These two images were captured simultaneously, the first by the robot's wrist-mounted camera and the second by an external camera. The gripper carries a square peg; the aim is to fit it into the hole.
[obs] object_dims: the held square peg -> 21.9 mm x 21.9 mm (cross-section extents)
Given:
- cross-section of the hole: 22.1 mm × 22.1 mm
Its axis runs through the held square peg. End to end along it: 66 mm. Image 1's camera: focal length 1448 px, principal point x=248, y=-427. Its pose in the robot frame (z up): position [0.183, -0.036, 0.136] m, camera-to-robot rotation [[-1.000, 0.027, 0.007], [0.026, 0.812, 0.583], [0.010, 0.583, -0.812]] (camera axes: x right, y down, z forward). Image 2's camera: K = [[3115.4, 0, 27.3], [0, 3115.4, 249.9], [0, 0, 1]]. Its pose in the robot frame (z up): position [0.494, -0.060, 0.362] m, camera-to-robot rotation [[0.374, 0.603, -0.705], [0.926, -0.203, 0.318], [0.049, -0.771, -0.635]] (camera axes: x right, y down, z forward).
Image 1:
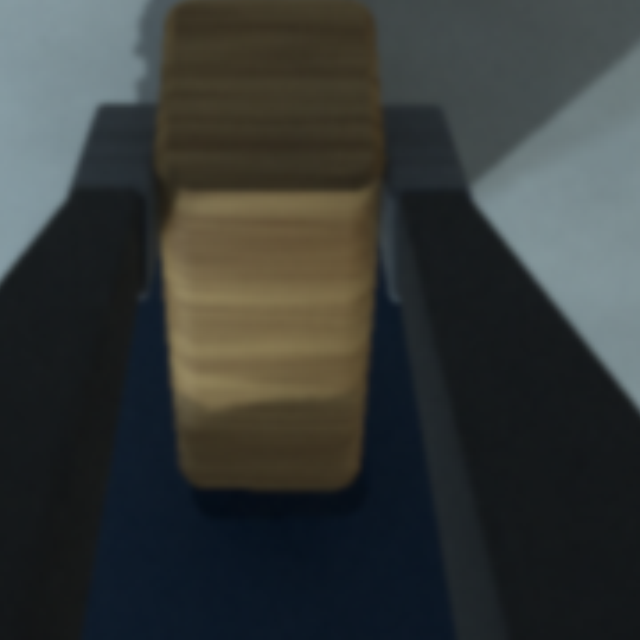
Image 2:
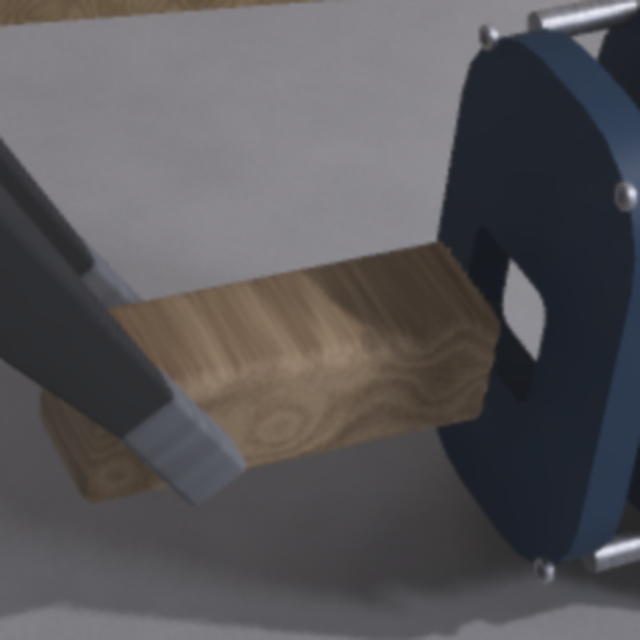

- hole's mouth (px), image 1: x=278, y=422
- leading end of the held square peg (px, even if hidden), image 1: x=269, y=396
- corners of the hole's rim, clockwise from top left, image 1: x=194, y=338, x=357, y=334, x=370, y=516, x=190, y=520
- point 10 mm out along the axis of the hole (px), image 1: x=276, y=385
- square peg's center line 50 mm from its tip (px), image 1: x=269, y=174
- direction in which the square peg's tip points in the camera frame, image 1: [0.01, 0.81, 0.59]
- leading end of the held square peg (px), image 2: x=462, y=328
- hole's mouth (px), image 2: x=502, y=315
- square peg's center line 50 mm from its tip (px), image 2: x=168, y=391
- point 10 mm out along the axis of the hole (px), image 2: x=445, y=328
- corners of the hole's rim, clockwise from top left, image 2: x=478, y=218, x=547, y=304, x=525, y=412, x=459, y=324
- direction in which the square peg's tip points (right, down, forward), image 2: [0.93, -0.18, 0.31]
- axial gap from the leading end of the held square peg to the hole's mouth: 8 mm
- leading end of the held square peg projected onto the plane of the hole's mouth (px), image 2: x=505, y=318
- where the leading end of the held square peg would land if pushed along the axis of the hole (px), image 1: x=270, y=424
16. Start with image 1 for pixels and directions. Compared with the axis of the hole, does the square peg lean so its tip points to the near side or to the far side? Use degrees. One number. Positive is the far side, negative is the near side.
1
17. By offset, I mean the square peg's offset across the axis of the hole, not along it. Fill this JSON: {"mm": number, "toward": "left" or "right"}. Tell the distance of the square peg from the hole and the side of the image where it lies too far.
{"mm": 1, "toward": "left"}
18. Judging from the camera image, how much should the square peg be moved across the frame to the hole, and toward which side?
1 mm toward the right
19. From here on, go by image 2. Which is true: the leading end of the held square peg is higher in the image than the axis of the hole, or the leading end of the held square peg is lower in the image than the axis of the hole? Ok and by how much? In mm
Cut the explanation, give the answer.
lower, 1 mm
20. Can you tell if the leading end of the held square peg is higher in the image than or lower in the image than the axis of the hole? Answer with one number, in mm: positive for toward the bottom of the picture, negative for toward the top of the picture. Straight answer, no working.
1
